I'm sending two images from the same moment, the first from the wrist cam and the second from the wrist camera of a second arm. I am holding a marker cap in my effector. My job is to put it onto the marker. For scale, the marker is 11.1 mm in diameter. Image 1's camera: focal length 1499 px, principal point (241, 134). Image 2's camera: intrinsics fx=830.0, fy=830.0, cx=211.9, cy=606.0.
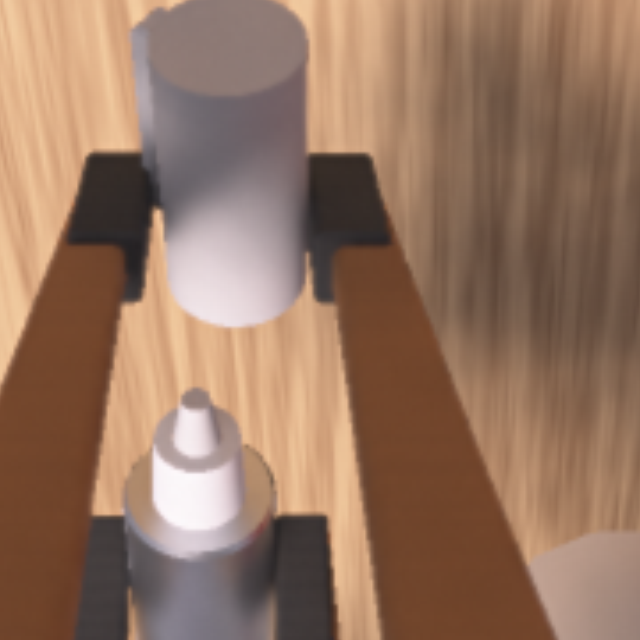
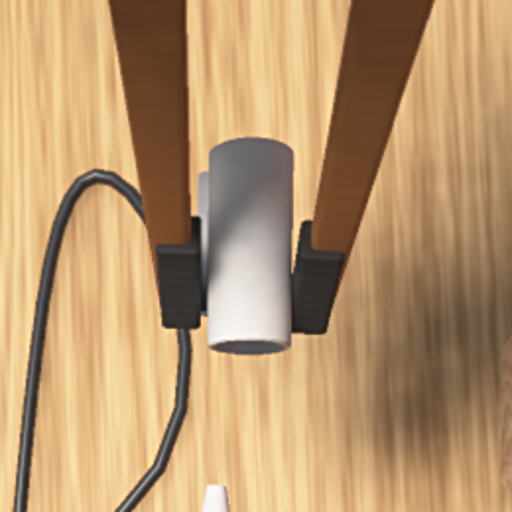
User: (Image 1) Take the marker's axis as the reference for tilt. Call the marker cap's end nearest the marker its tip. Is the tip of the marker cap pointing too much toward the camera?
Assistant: No
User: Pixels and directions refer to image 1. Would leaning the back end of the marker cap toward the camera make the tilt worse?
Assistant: Yes
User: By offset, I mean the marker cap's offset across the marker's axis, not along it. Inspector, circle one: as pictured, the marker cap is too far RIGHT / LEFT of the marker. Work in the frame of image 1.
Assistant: Right
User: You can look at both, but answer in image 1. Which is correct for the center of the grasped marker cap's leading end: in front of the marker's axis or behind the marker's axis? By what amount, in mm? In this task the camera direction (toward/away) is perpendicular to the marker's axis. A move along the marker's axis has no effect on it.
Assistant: 3.1 mm in front
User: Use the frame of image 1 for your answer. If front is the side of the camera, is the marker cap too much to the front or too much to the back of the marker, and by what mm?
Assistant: Too much to the front, 3.1 mm.
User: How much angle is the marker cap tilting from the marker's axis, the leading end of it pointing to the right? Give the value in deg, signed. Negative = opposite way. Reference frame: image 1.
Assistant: 1
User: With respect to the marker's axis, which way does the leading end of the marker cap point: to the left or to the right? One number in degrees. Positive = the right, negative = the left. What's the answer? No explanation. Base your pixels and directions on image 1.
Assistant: 1
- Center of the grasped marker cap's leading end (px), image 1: (237, 274)
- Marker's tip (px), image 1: (195, 399)
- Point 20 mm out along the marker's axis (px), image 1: (190, 272)
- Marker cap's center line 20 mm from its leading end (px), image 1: (231, 127)
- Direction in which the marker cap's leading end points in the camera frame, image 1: [0.03, 0.72, 0.69]
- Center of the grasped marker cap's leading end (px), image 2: (249, 347)
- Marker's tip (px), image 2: (216, 486)
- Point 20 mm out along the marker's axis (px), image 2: (219, 367)
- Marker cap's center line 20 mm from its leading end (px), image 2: (250, 221)
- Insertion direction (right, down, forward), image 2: [-0.03, 1.00, 0.05]
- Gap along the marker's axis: 22.6 mm
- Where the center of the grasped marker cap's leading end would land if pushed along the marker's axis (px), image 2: (245, 485)
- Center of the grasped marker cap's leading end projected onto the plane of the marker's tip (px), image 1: (238, 420)
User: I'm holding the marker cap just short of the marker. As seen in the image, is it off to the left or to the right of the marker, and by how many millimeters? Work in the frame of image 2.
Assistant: To the right, 4.8 mm
